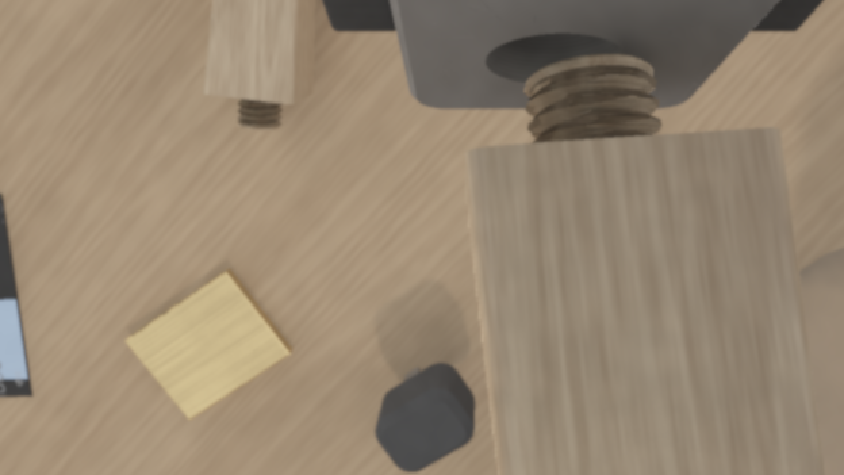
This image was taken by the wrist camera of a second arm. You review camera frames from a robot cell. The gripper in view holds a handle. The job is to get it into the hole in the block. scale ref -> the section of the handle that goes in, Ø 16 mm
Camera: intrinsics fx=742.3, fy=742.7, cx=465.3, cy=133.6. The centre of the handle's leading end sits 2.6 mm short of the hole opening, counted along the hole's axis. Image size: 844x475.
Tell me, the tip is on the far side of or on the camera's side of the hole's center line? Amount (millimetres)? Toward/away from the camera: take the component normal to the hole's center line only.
Camera's side, 1 mm
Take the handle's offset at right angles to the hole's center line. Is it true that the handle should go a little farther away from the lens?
Yes
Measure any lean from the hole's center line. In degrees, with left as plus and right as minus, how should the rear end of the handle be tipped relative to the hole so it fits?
+4.0°
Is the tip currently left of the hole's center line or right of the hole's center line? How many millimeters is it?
Right, 4 mm
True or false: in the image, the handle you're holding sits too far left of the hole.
False
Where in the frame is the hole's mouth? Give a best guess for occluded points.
(554, 60)
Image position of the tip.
(587, 76)
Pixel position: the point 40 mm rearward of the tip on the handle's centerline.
(630, 428)
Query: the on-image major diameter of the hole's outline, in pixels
138 px
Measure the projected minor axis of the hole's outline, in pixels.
50 px
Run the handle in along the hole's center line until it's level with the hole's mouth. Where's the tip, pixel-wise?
(587, 57)
